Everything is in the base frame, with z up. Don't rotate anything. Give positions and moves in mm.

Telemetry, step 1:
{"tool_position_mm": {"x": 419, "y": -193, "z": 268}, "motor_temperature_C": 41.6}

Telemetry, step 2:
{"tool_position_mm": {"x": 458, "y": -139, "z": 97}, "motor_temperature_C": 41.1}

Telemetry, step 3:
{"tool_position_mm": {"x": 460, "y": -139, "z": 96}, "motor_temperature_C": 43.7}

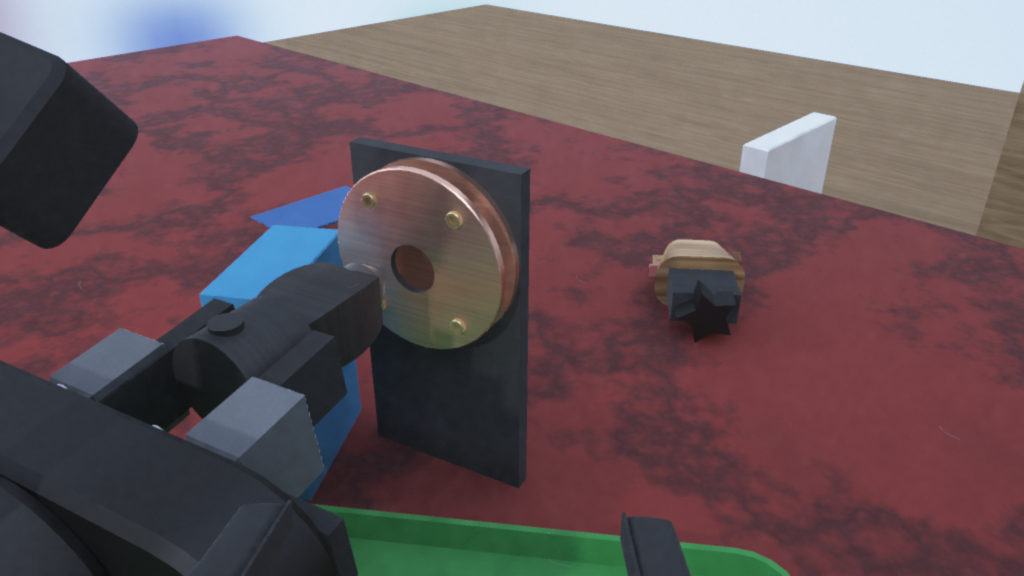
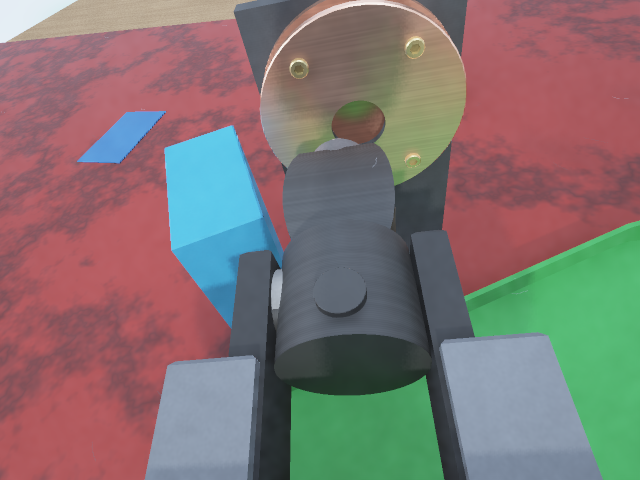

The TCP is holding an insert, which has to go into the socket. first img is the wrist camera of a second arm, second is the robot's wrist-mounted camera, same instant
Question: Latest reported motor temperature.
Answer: 43.7 C
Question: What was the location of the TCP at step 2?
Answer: {"x": 458, "y": -139, "z": 97}
